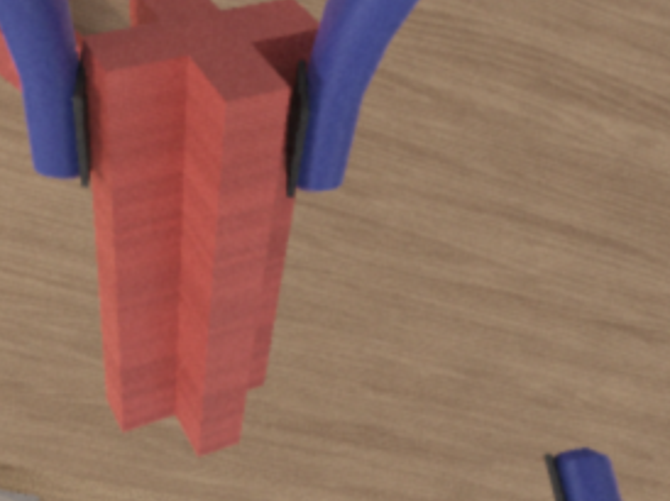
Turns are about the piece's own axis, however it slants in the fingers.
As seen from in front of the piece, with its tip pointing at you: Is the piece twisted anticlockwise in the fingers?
No
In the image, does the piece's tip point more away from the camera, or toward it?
Away
